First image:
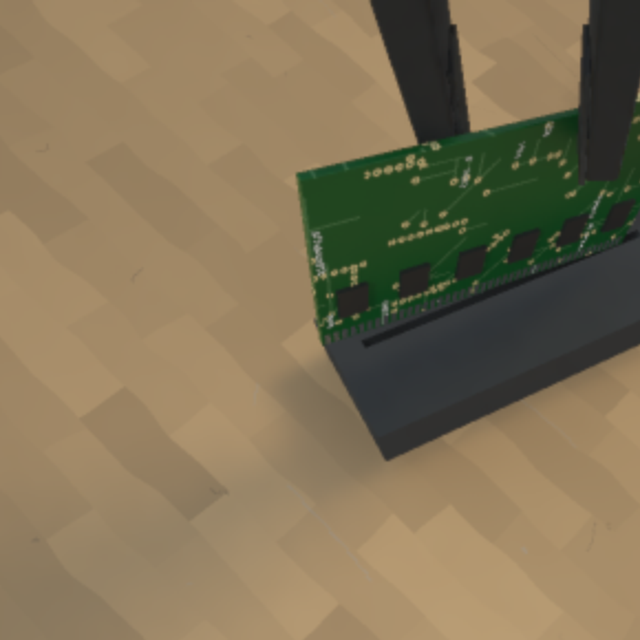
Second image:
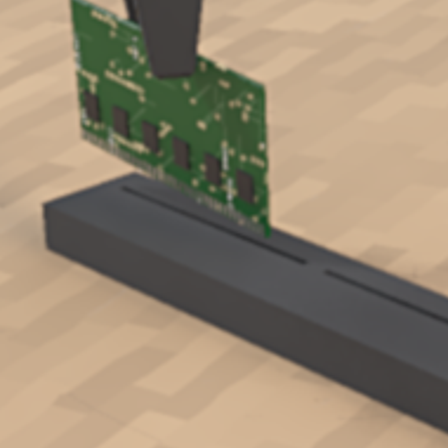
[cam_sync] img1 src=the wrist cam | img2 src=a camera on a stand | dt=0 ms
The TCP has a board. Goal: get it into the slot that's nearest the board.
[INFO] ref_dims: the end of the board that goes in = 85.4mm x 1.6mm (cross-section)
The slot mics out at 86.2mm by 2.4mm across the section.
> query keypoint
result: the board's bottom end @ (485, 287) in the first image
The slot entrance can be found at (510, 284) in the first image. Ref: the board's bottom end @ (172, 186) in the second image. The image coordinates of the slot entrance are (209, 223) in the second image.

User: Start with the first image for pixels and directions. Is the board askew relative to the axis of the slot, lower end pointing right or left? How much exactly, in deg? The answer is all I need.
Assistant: 8.1° left
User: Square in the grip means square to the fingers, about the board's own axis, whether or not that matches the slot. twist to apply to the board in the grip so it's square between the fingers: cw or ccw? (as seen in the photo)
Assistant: cw
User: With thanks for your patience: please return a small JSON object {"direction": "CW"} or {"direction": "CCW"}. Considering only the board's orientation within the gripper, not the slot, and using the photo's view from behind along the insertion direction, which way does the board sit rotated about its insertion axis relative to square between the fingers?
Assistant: {"direction": "CCW"}
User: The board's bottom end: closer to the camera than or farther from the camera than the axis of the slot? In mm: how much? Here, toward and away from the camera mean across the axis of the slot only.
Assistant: 9.8 mm closer
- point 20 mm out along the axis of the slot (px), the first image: (516, 232)
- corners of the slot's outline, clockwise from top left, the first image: (365, 338), (634, 231), (638, 237), (369, 346)
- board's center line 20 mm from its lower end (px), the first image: (500, 233)
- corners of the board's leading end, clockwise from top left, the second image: (85, 141), (89, 139), (266, 234), (262, 236)
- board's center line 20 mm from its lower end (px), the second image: (168, 127)
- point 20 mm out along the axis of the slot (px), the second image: (206, 161)
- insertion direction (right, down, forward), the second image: [0.02, 0.91, 0.42]
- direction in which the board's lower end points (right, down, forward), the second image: [0.01, 0.84, 0.54]
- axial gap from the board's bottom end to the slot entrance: 10.5 mm
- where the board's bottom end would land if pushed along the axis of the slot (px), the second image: (174, 218)
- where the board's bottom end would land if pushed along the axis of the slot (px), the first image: (484, 312)
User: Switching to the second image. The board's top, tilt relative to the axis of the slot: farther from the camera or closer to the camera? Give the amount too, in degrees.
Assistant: 8.1° closer
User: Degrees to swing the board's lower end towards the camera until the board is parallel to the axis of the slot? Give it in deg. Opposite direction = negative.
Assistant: +8.1
